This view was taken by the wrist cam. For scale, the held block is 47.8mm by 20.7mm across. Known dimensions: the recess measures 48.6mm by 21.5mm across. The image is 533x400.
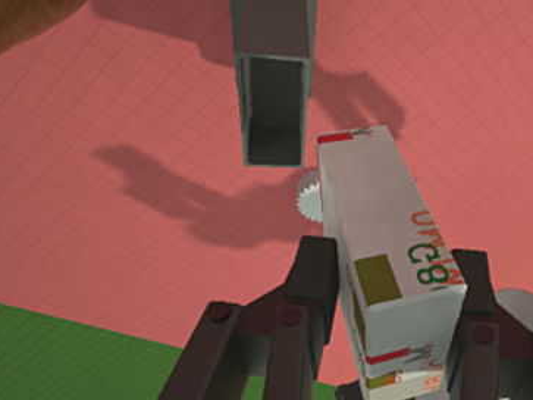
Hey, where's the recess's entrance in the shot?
(273, 117)
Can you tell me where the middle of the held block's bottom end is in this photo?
(352, 191)
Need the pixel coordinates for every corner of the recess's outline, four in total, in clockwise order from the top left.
(239, 55), (306, 61), (300, 166), (246, 164)
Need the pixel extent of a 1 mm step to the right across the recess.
2.8
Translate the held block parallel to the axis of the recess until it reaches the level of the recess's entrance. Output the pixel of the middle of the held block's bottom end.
(341, 106)
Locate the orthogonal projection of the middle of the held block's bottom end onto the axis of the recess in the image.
(271, 205)
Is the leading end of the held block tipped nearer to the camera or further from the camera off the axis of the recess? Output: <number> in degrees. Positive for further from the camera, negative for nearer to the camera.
5
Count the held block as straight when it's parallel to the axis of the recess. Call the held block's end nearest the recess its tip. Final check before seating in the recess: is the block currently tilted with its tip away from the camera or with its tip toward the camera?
It is tilted with its tip 5° away from the camera.
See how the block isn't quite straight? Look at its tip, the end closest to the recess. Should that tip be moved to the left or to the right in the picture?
Right
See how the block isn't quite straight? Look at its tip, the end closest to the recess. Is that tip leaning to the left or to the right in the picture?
Left
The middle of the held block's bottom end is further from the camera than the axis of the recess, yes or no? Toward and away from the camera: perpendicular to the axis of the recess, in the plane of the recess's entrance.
no
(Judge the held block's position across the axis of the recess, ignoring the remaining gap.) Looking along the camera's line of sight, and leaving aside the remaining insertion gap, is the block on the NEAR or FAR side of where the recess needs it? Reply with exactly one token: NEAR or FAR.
NEAR
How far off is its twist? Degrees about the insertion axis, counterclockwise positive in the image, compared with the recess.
+8
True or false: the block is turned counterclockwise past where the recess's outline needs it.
True
